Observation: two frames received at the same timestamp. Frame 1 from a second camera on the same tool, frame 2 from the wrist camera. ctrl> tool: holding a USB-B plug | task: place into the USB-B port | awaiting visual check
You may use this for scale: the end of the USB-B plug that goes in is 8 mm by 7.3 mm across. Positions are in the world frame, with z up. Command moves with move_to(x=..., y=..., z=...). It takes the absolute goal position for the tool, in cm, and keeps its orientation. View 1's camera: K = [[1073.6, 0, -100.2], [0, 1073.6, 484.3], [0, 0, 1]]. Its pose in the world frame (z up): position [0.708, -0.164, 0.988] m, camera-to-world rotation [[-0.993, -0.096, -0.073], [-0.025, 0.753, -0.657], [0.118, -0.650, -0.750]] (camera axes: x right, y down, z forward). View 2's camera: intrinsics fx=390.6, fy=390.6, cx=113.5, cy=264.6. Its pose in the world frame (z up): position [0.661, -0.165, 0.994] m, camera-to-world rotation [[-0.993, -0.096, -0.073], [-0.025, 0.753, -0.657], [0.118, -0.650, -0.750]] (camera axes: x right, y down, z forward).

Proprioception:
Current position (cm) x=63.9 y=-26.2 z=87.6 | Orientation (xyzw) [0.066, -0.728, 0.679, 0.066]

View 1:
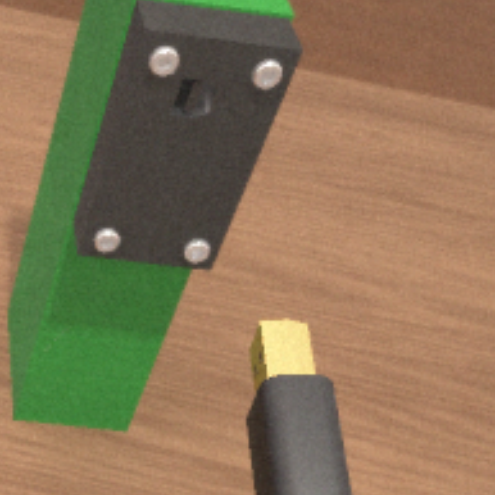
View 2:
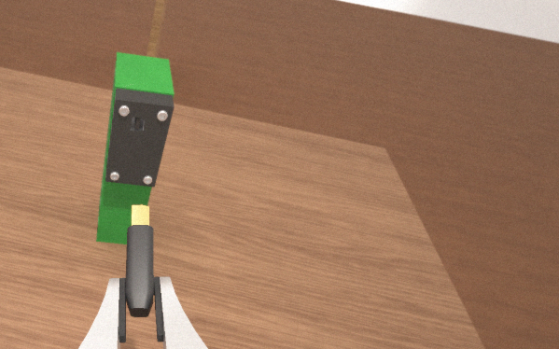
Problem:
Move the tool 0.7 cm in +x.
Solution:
move_to(x=64.6, y=-26.2, z=87.6)
